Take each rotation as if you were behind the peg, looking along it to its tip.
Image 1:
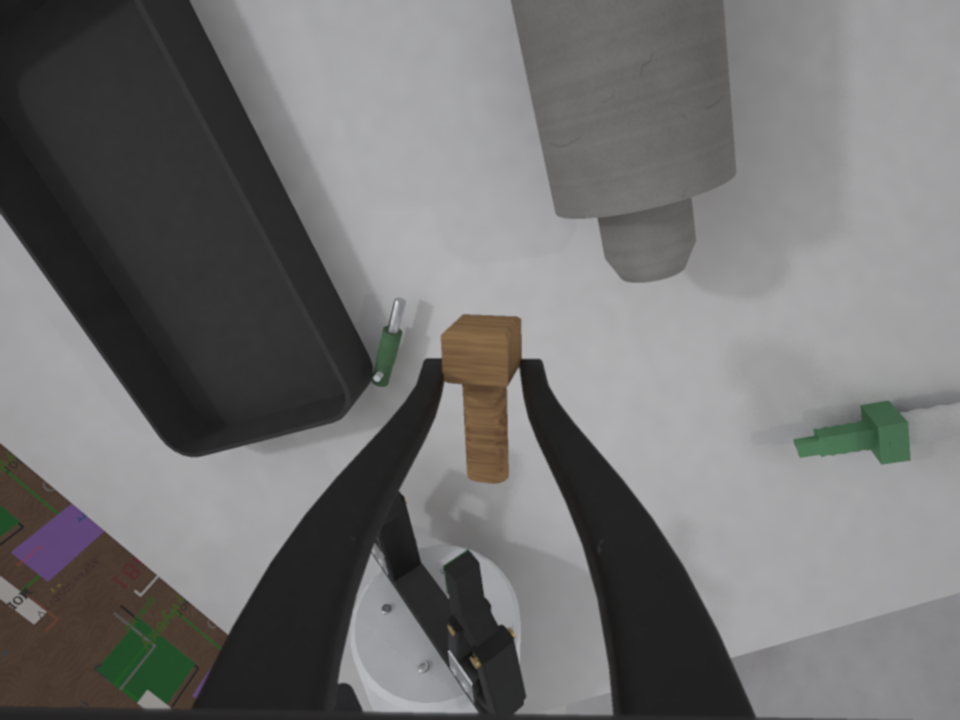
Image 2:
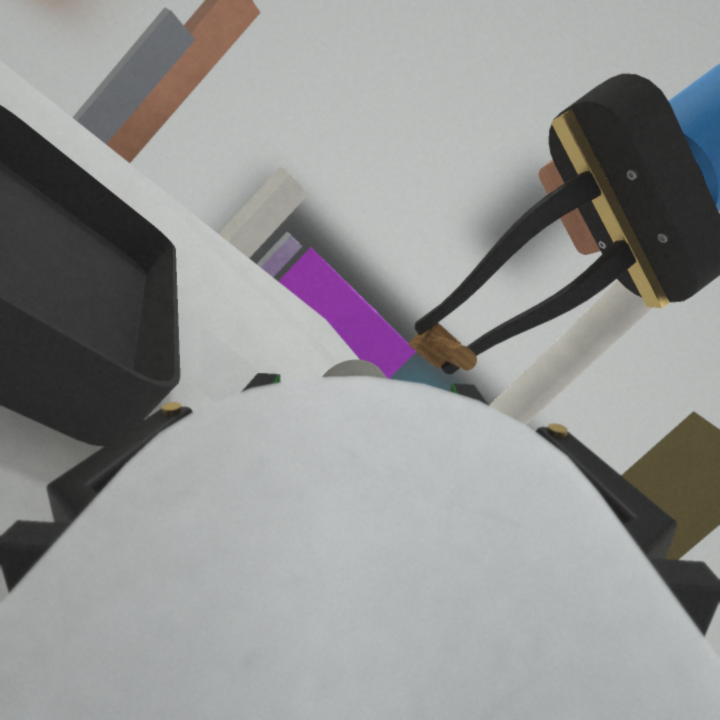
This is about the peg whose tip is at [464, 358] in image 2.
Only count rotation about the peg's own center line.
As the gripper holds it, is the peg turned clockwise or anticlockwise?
Clockwise
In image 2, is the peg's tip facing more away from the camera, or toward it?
Toward
